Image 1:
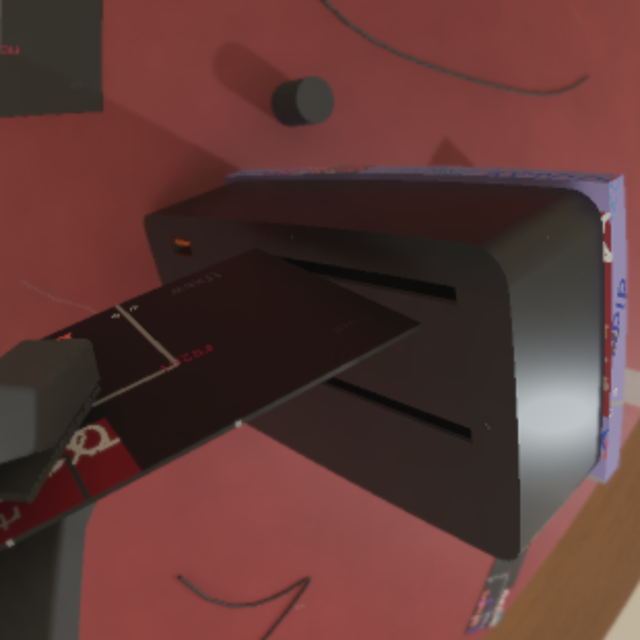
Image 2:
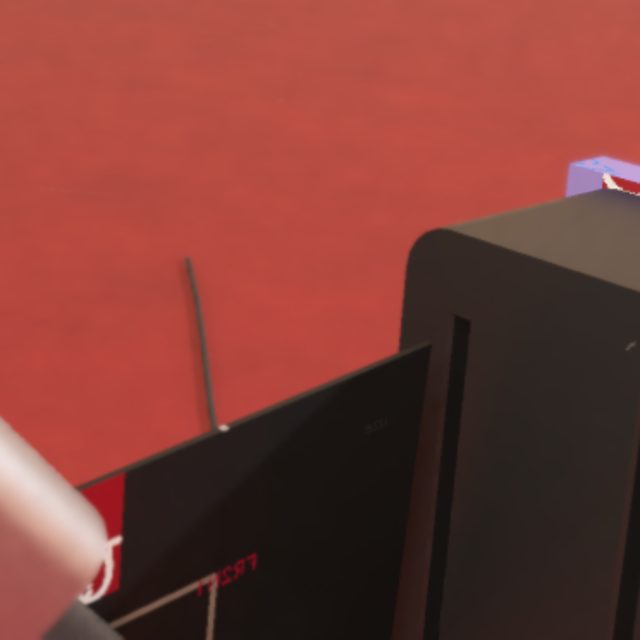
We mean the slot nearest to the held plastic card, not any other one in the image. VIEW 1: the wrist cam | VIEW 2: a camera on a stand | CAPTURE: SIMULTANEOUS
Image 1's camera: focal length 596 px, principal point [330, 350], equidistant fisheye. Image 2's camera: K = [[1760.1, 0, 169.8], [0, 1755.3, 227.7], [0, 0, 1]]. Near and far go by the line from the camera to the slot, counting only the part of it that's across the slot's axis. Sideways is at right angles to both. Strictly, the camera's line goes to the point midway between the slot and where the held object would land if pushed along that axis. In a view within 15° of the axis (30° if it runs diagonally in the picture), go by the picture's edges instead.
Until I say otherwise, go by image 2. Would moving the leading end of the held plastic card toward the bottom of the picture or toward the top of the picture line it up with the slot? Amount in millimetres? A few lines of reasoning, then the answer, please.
Tip at [406, 516], slot at [440, 512]
Gap along the axis ≈ 5.8 mm
Pushed straight in, it lands at [434, 505]
Its miss has a component of 8.8 px toward the top of the picture
Scale that way ≈ 7.49 px/mm
Offset = 8.8 / 7.49 = 1.2 mm
So: Down, 1.2 mm

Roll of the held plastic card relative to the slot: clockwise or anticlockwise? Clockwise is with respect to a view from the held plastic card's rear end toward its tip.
Clockwise

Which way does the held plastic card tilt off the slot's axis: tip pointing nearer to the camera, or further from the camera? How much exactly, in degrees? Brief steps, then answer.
Tip at [406, 516]
30 mm back along its center line: [241, 598]
If it were straight, that would be at [243, 580]
The difference has a component of 9.3 px further from the camera
At about 5.02 px/mm, that's 9.3 / 5.02 = 1.9 mm
Its rear end leans asin(1.9 / 30) = 4° that way, so its tip points nearer to the camera
So: Nearer, 4°

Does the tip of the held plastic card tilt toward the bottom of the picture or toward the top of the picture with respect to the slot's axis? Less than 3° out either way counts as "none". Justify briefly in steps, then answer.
Tip at [406, 516]
30 mm back along its center line: [241, 598]
If it were straight, that would be at [243, 580]
The difference has a component of 16.6 px toward the bottom of the picture
At about 8.24 px/mm, that's 16.6 / 8.24 = 2.0 mm
Its rear end leans asin(2.0 / 30) = 4° that way, so its tip points toward the top of the picture
So: Up
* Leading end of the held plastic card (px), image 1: [325, 280]
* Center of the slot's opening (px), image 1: [345, 274]
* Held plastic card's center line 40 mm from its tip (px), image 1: [140, 364]
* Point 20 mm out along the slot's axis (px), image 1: [268, 313]
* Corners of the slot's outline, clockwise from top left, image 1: [266, 255], [453, 288], [454, 302], [269, 265]
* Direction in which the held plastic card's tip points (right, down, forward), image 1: [0.79, -0.41, 0.46]
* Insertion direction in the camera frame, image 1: [0.73, -0.43, 0.52]
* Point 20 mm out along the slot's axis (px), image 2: [338, 553]
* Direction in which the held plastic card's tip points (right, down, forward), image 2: [0.76, -0.24, 0.60]
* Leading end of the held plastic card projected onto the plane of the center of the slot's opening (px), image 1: [346, 269]

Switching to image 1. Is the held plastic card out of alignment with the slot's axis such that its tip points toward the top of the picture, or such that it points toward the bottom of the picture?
Down

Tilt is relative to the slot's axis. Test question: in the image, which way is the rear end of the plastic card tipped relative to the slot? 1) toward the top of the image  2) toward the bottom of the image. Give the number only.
1

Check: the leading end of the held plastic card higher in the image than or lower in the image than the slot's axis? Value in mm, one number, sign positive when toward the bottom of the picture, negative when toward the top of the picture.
-0.8
